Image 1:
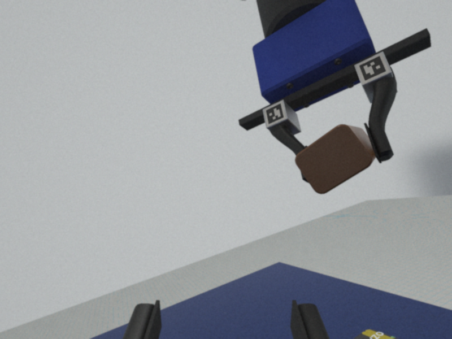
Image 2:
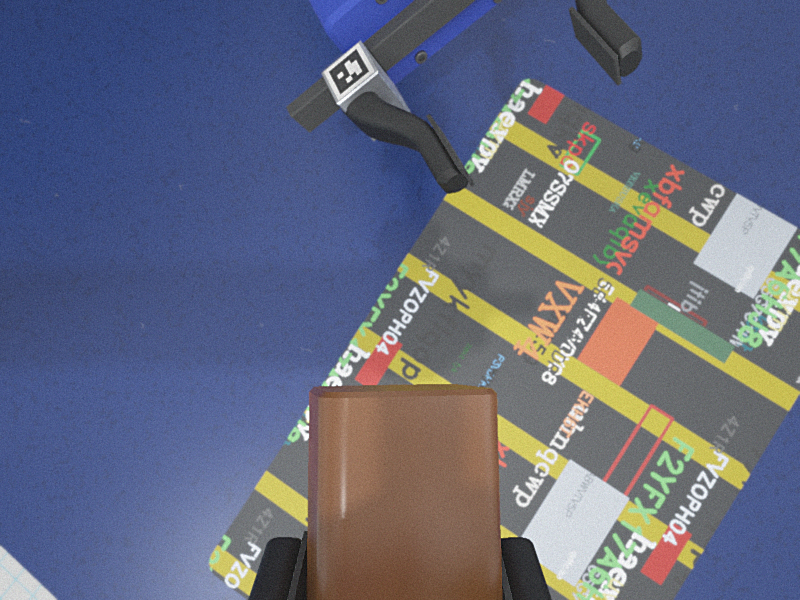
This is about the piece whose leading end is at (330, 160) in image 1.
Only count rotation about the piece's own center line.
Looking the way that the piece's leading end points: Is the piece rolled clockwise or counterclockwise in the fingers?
Clockwise
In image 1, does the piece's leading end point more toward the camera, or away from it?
Toward
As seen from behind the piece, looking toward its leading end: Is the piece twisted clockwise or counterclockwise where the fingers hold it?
Clockwise
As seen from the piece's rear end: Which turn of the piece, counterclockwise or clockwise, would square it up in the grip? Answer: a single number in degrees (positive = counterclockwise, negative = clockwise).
15
